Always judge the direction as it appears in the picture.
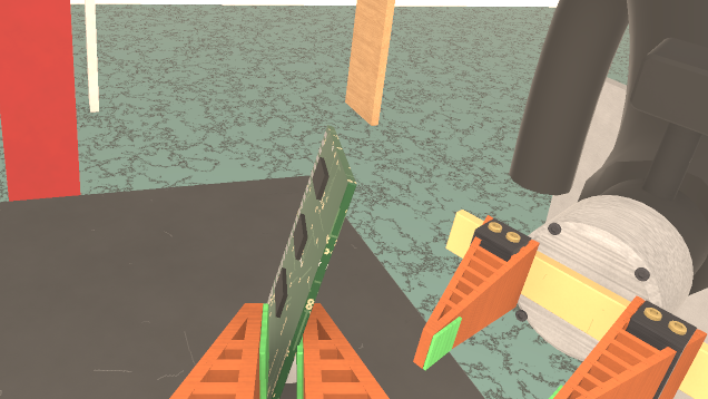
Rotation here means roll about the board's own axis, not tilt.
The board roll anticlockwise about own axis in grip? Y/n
no
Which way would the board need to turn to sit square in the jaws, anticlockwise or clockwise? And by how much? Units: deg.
anticlockwise, 18°
